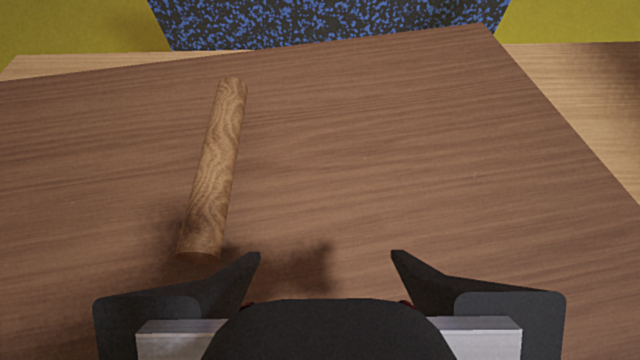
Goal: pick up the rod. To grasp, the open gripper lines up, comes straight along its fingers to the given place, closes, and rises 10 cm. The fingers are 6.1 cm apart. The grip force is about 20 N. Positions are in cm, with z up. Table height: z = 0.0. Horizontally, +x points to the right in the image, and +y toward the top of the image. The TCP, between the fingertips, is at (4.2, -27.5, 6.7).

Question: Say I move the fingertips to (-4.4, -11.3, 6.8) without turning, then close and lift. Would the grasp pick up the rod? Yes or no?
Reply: No

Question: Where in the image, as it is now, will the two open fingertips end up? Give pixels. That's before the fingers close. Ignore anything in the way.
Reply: (172, 49) and (251, 47)

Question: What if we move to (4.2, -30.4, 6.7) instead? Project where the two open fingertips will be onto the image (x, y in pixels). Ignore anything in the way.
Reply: (253, 324) and (399, 322)

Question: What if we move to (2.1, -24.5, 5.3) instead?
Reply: (234, 212) and (341, 210)

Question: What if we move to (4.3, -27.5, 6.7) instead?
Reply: (264, 255) and (393, 253)

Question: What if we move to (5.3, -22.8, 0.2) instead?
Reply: (299, 221) and (381, 219)
